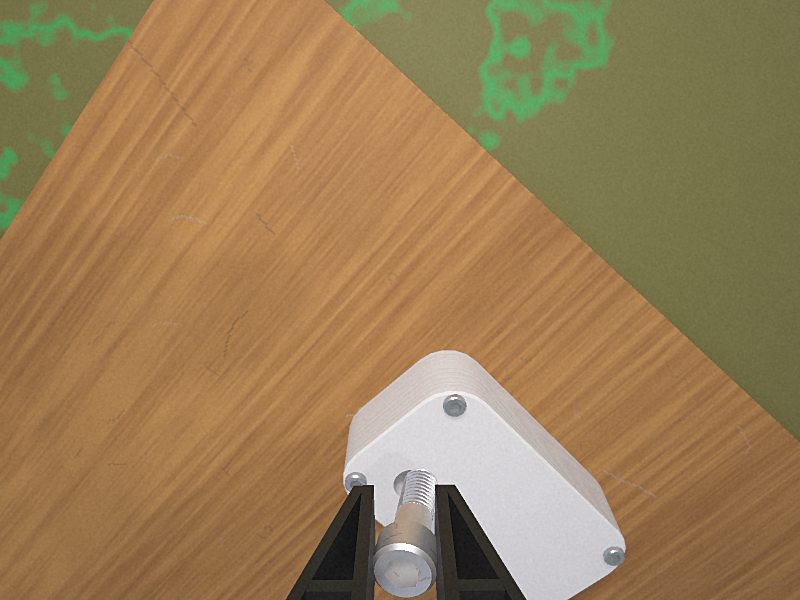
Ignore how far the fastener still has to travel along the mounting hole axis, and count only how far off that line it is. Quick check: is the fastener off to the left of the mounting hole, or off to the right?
It's off to the right.

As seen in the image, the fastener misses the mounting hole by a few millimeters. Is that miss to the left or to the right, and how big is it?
To the right, 2.2 mm

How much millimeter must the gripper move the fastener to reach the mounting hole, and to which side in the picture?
2.2 mm to the left

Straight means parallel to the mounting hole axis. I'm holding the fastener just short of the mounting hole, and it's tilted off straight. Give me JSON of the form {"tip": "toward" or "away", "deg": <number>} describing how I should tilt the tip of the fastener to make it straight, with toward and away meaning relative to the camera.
{"tip": "toward", "deg": 5}

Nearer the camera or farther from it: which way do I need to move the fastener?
Farther from it.

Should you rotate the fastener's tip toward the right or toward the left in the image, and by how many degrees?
Toward the left, 8°

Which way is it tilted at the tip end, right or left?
right
